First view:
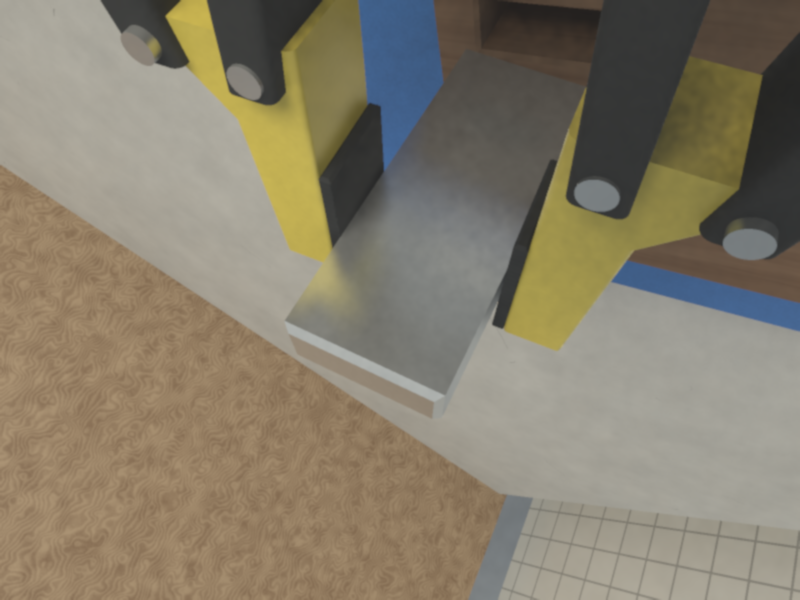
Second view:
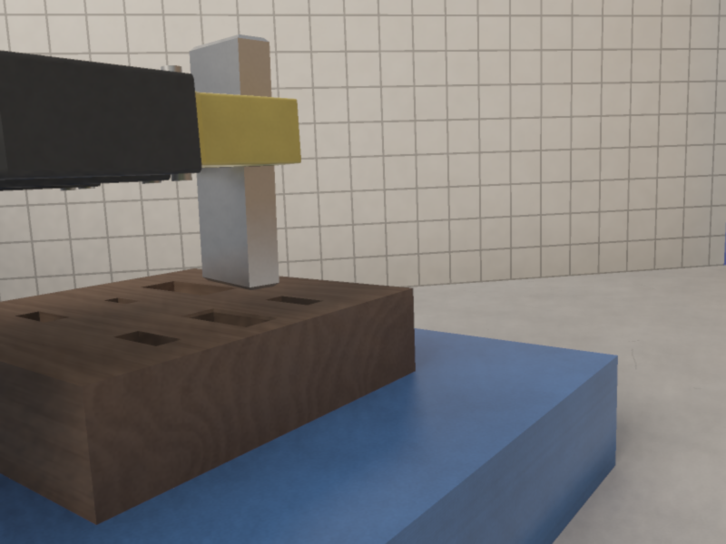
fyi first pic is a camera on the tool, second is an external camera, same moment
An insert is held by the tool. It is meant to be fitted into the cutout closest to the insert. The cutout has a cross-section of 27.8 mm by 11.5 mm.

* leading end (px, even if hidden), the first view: (526, 86)
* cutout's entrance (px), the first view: (542, 34)
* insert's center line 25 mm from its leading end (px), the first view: (478, 170)
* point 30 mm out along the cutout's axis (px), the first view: (489, 132)
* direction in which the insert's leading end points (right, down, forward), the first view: [0.45, -0.79, 0.42]
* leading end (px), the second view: (239, 283)
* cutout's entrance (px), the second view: (228, 317)
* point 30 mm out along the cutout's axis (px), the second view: (221, 217)
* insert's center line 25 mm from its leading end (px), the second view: (235, 201)
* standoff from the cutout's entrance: 10 mm
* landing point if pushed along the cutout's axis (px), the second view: (241, 313)
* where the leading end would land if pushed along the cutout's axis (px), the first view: (541, 57)

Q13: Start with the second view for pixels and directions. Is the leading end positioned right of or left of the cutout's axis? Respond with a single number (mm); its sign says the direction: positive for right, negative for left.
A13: +4

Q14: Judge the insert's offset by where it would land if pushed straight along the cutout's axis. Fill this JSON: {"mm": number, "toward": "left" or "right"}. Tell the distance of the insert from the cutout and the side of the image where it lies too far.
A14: {"mm": 4, "toward": "right"}

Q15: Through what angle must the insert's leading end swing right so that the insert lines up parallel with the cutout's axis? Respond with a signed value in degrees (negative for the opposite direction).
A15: +1

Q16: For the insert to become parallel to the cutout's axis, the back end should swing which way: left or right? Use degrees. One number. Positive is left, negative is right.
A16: +1

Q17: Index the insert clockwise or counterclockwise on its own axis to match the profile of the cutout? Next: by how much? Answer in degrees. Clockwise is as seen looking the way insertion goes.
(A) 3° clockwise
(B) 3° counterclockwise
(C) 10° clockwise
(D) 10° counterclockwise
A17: D

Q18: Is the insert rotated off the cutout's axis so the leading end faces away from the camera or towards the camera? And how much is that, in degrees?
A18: 1° away

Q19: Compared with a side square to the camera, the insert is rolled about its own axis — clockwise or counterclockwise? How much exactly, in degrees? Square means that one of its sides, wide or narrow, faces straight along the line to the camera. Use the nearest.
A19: 32° counterclockwise

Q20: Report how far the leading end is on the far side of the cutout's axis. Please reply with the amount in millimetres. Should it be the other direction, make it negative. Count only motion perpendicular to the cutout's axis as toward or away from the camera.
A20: +3

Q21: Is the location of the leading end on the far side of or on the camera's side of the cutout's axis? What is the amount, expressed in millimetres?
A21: 3 mm to the far side
